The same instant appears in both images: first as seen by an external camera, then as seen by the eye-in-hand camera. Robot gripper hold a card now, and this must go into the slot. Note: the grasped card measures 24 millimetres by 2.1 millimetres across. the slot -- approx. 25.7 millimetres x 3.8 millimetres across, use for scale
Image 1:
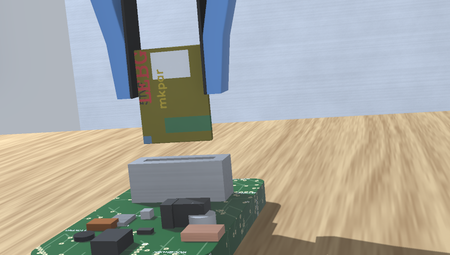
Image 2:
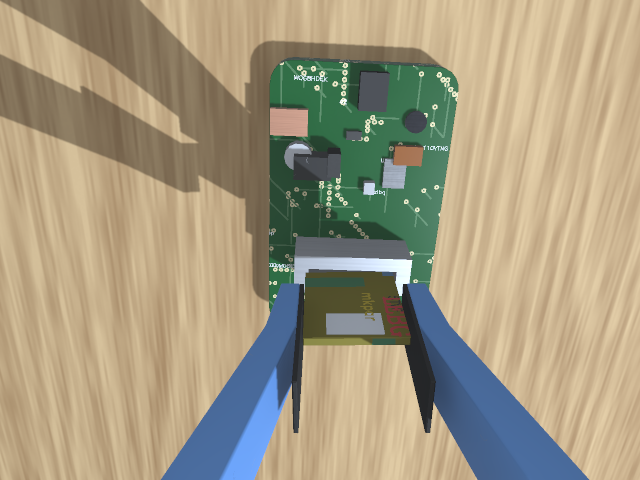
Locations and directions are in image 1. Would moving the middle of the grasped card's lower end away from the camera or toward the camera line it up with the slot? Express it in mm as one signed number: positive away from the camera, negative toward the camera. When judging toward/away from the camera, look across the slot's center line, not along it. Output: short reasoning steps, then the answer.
Image 1: leading end at (178, 141), slot at (179, 159)
Image 2: leading end at (348, 275), slot at (352, 276)
Let g be the gap along the axis, d the offset away from image 1's camera, and s the offset to the right in image 1
s ≈ 0.2 mm
In image 1 it looks 5.8 mm out along the axis: 0.98 g + 0.18 d = 5.8
In image 2 it looks -0.4 mm out along the axis: 0.47 g + 0.87 d + 0.14 s = -0.4
Solving: g = 6.7 mm, d = -4.1 mm
Answer: 4.1
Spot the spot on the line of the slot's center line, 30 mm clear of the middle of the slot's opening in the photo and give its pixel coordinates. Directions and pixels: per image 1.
(170, 72)
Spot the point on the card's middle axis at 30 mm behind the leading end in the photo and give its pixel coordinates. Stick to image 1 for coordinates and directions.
(169, 53)
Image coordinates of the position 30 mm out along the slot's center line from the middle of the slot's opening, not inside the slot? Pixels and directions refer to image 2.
(360, 334)
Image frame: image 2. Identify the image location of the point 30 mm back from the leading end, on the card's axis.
(356, 336)
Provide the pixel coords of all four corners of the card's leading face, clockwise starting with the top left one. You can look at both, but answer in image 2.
(305, 272), (392, 271), (391, 278), (305, 278)
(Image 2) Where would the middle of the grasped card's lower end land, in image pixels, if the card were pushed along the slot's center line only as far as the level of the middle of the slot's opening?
(347, 264)
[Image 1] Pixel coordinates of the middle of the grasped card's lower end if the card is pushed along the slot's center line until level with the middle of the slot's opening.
(180, 161)
